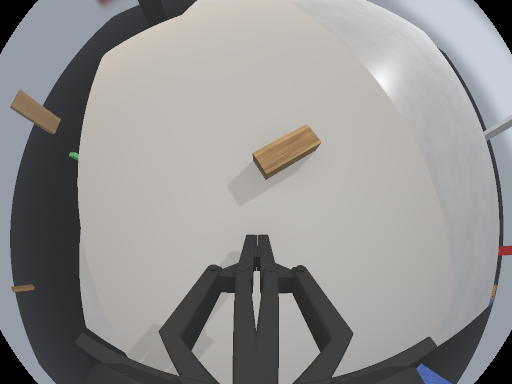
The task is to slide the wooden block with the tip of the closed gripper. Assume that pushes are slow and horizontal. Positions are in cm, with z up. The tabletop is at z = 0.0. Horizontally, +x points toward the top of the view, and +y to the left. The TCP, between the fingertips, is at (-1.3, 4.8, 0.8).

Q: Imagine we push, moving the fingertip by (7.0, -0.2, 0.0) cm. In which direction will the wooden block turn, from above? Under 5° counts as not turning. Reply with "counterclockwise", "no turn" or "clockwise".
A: clockwise

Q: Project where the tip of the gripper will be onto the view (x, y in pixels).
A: (259, 154)

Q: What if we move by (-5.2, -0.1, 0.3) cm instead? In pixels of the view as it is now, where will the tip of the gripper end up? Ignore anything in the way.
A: (257, 306)
